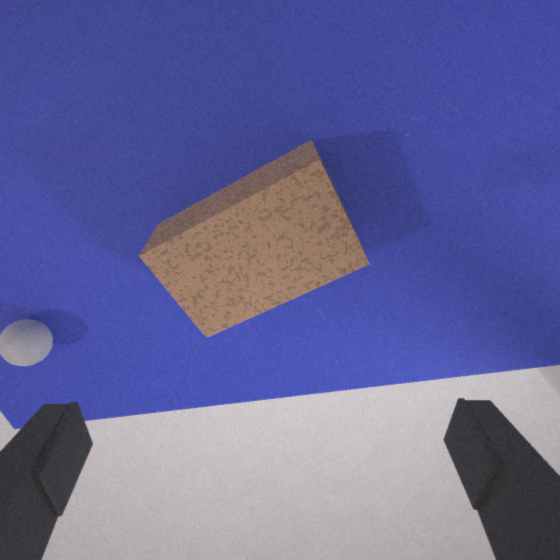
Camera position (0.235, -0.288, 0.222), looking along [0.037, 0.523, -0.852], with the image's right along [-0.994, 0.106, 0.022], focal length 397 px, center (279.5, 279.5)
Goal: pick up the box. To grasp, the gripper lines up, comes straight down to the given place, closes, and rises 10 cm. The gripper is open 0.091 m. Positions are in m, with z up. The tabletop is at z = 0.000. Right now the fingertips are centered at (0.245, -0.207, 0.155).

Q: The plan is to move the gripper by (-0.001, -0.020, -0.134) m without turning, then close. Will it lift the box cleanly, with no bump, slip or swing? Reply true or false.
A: false
